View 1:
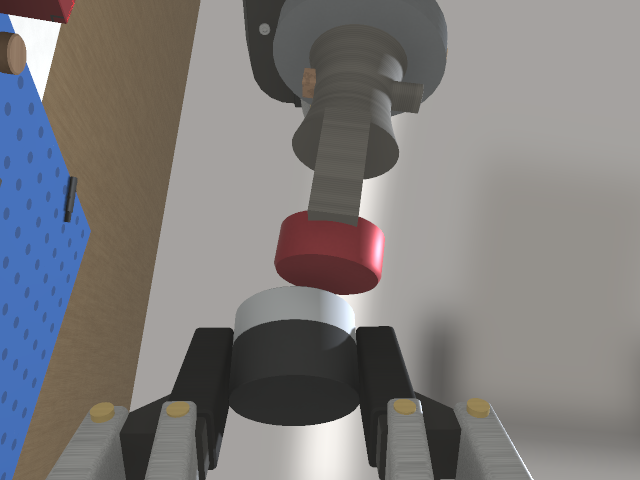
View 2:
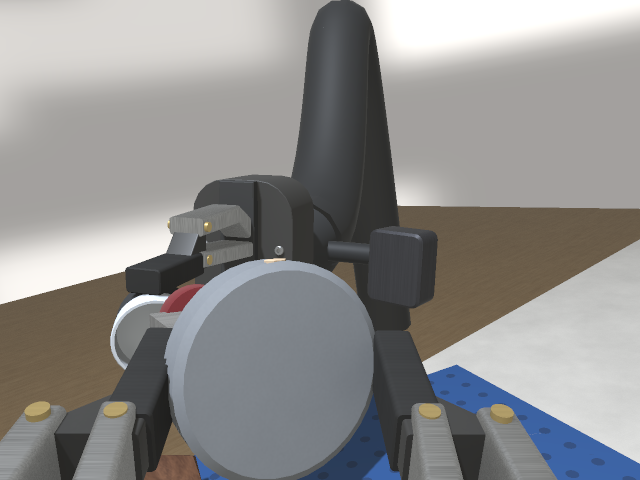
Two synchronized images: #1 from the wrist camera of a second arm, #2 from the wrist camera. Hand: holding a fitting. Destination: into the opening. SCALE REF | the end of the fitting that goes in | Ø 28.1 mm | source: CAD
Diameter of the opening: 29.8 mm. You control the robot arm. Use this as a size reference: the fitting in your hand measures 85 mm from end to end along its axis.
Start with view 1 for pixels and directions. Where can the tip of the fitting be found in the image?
(326, 276)
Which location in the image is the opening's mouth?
(295, 318)
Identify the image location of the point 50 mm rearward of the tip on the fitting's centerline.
(349, 121)
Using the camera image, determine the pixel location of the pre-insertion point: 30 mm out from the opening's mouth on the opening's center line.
(296, 234)
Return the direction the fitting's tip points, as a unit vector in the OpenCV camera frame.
[-0.14, 0.89, -0.43]
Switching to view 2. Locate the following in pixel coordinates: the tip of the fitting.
(194, 320)
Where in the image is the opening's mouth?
(155, 340)
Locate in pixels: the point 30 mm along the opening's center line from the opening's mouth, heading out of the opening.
(152, 373)
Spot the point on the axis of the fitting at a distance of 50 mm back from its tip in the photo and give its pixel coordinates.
(238, 346)
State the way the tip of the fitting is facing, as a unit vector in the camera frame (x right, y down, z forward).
[-0.47, -0.02, 0.88]
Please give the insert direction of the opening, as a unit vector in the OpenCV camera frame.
[-0.26, -0.19, 0.95]
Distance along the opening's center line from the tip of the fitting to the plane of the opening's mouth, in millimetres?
3.8 mm
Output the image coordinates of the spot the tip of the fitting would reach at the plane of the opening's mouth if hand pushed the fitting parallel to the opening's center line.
(194, 317)
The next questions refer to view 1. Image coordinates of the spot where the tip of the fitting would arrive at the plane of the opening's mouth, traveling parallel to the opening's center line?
(327, 288)
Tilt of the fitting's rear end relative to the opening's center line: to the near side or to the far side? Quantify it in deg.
near side, 13 degrees
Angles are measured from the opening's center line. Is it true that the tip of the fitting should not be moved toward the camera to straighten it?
No
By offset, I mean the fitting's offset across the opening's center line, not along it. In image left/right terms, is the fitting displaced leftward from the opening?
No
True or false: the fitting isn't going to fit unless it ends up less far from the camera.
False
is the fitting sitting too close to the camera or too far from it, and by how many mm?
too close to the camera, 14.6 mm
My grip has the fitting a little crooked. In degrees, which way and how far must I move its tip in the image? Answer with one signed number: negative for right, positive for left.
-9°
